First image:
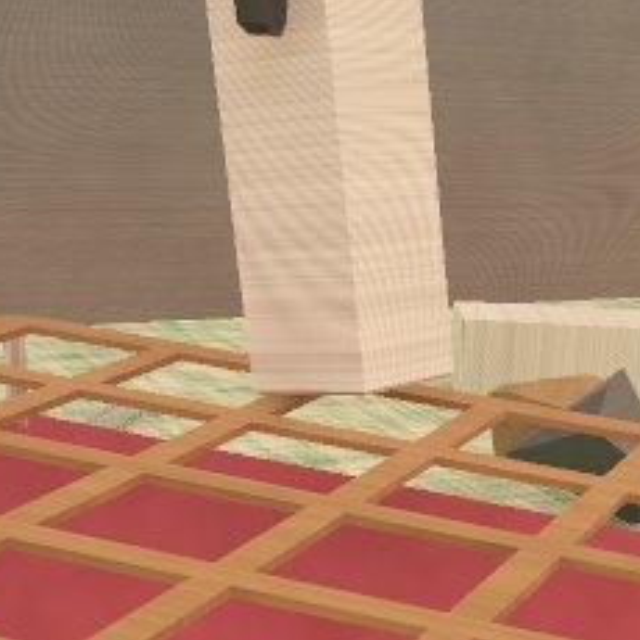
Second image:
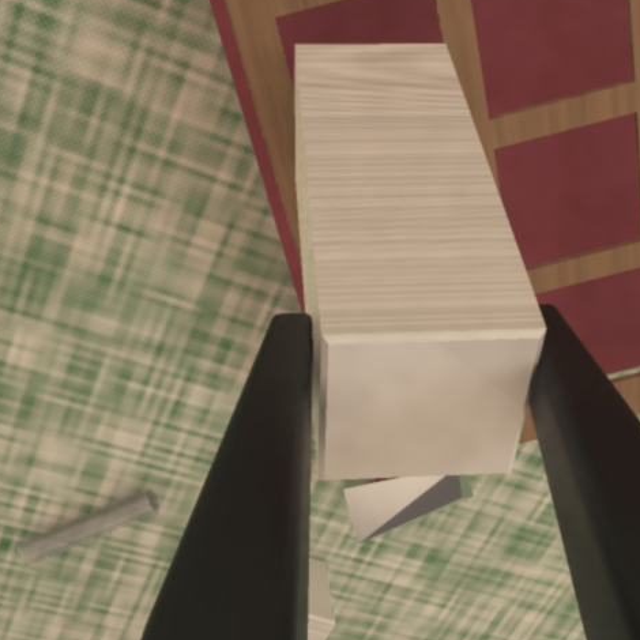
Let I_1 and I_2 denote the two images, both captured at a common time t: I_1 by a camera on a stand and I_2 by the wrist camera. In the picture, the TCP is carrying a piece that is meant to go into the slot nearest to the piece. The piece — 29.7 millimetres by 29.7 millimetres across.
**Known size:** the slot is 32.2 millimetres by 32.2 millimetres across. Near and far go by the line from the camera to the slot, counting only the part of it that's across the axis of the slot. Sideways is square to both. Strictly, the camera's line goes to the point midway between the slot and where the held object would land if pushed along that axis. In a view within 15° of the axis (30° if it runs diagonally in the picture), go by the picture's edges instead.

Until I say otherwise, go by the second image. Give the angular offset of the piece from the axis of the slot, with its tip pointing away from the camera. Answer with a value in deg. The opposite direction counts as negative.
-10
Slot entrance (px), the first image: (374, 409)
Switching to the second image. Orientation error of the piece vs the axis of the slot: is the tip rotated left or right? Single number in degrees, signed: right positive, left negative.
6
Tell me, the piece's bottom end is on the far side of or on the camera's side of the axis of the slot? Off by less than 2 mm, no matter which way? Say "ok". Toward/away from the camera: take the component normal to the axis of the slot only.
Far side
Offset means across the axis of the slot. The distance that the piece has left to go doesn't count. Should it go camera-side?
Yes.
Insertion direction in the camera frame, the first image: [-0.09, 0.92, 0.39]
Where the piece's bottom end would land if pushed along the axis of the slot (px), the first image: (354, 402)
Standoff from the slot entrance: 3.6 mm
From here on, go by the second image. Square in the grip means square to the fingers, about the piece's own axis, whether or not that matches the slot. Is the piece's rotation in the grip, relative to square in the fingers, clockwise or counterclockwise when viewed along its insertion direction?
Clockwise
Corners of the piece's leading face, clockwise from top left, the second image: (299, 46), (440, 45), (426, 166), (299, 167)
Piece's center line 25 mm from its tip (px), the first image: (342, 263)
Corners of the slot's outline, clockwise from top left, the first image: (267, 414), (338, 380), (475, 405), (415, 441)
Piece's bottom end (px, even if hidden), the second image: (366, 109)
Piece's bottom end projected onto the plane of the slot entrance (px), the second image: (364, 104)
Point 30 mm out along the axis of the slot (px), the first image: (380, 264)
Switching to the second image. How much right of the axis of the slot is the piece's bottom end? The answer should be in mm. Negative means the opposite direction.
-3.6
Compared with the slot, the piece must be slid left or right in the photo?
Right
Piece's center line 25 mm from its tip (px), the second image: (379, 176)
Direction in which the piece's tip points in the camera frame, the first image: [0.07, 0.96, 0.27]
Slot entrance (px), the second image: (370, 75)
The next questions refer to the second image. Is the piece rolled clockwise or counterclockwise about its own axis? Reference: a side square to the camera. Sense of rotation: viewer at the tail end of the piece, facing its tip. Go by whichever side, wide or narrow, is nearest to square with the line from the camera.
Clockwise
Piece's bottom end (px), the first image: (355, 385)
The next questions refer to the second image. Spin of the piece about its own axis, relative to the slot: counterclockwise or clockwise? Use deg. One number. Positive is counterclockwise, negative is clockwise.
-14
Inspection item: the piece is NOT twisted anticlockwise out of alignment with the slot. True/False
True
